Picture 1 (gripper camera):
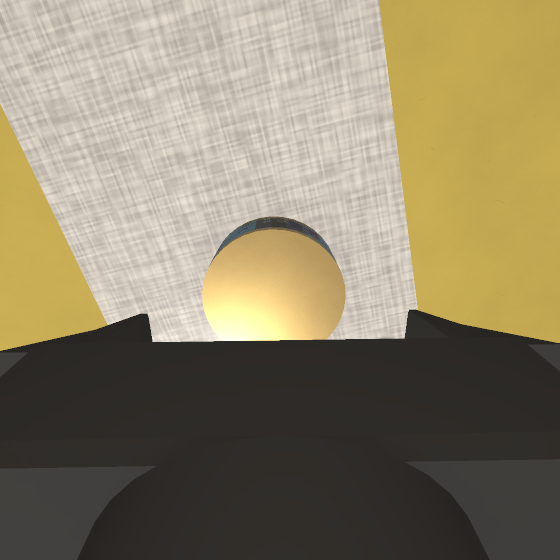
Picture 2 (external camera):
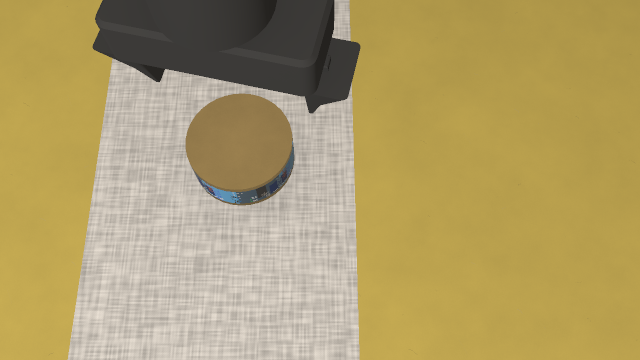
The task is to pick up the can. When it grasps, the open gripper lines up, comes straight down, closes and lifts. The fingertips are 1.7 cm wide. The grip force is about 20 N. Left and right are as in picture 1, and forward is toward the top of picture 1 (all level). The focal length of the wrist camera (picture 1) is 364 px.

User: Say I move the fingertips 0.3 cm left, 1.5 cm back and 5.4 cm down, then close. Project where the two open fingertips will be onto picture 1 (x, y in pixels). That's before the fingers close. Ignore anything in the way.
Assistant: [178, 307] and [367, 304]

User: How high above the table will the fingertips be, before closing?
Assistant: 4.0 cm

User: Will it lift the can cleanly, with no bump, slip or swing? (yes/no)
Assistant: no

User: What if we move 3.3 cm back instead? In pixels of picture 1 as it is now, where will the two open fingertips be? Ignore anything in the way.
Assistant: [160, 392] and [397, 389]

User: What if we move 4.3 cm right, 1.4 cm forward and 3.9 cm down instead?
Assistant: [254, 268] and [466, 265]

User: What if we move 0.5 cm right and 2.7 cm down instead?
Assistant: [177, 303] and [397, 300]

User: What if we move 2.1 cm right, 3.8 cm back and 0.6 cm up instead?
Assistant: [203, 409] and [445, 405]
